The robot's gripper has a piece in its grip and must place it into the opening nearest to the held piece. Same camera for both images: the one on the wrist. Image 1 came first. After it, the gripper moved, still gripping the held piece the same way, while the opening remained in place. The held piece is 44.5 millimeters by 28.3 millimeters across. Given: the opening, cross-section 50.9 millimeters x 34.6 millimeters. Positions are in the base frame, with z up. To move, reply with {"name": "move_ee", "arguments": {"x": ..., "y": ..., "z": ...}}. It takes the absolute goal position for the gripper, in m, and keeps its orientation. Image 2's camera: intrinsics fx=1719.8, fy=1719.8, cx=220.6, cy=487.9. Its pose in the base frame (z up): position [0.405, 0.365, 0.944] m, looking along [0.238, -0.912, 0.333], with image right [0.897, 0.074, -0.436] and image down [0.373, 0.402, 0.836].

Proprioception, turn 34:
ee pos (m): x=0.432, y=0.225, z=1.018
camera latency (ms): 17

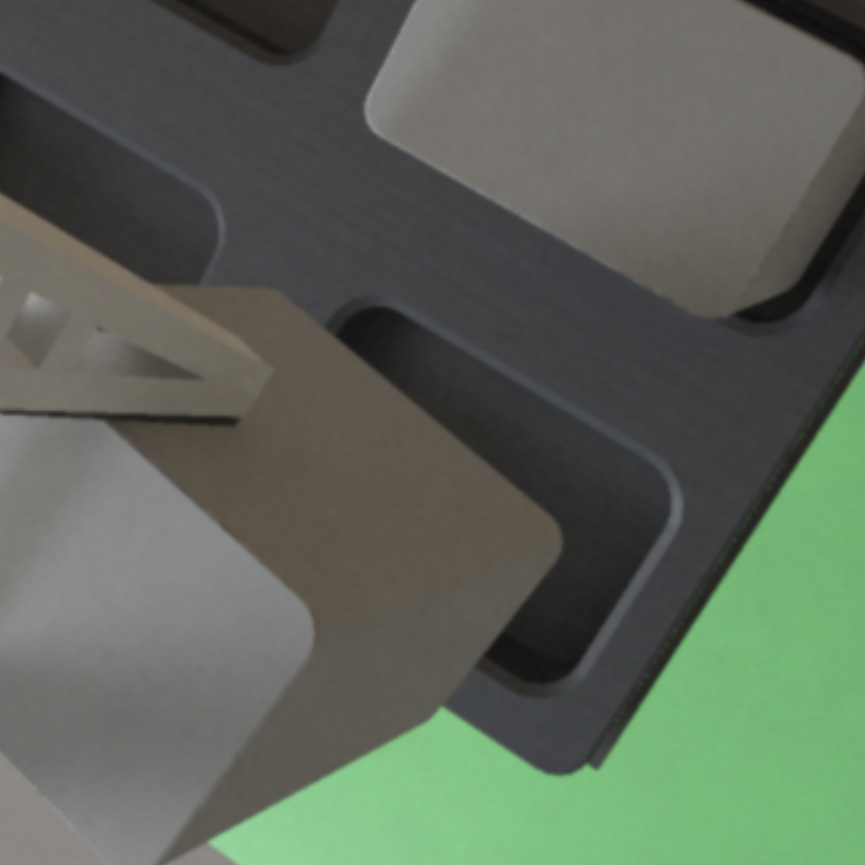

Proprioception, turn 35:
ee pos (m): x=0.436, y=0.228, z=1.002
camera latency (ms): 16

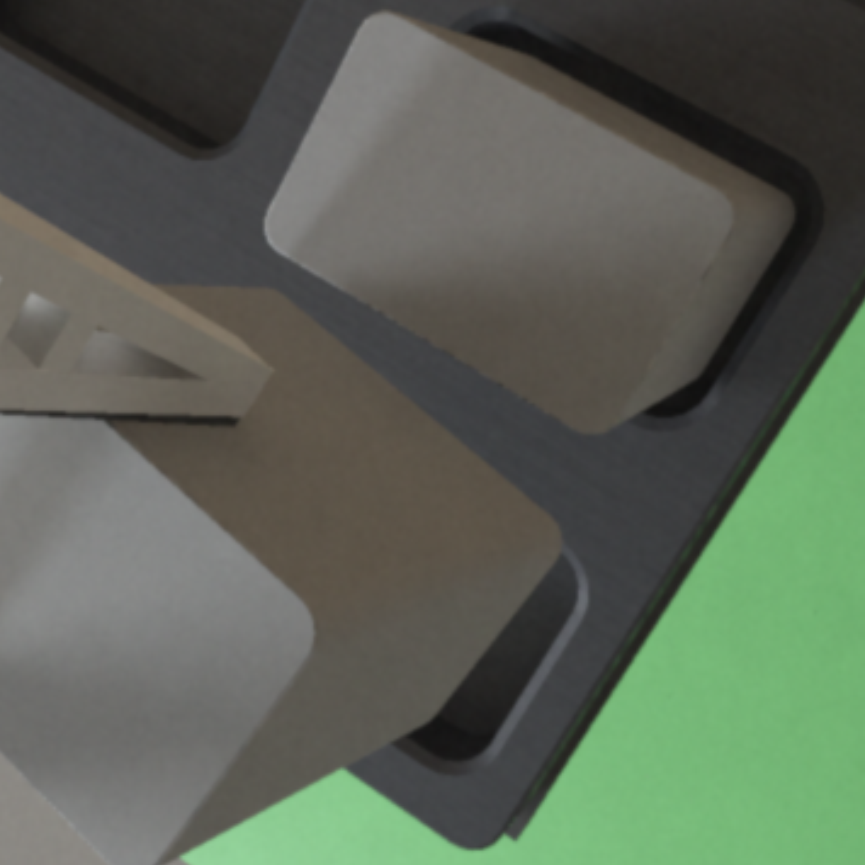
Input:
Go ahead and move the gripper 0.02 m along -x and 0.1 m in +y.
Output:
{"name": "move_ee", "arguments": {"x": 0.416, "y": 0.328, "z": 1.002}}
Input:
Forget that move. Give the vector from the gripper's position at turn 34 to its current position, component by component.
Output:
x=0.004, y=0.003, z=-0.016
